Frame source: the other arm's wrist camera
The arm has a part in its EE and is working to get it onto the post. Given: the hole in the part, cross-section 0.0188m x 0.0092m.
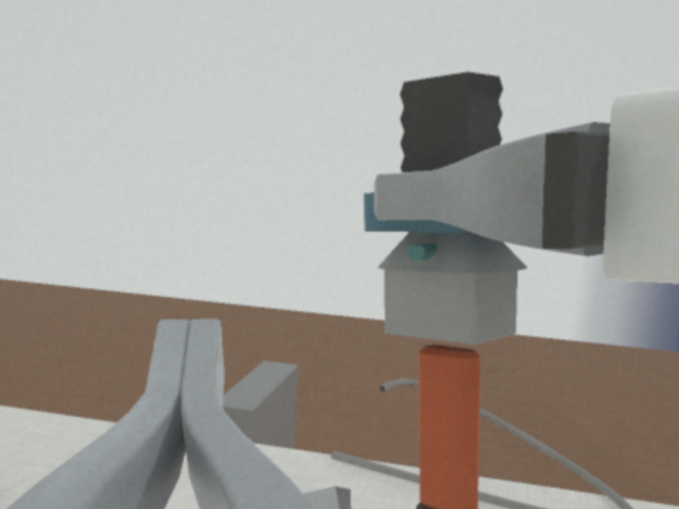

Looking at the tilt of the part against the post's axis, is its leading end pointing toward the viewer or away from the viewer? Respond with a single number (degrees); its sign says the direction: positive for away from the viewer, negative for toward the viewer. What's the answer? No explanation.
0
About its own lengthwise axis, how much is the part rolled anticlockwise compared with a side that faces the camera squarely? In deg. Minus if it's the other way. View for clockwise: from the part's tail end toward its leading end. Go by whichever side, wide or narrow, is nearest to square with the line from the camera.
-35
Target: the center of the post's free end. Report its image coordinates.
[449, 348]
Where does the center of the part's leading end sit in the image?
[449, 333]
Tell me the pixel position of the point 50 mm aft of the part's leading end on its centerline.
[450, 135]
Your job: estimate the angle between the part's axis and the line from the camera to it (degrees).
80°
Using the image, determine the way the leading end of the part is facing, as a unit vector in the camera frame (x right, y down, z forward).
[0.03, 0.97, 0.23]
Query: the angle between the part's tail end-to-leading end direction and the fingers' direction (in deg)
90°
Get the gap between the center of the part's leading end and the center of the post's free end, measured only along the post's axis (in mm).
4.0 mm
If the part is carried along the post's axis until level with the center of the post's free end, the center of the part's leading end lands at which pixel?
[449, 348]
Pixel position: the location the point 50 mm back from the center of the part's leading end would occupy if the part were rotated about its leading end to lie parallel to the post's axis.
[450, 135]
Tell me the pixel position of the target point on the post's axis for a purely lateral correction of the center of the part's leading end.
[449, 333]
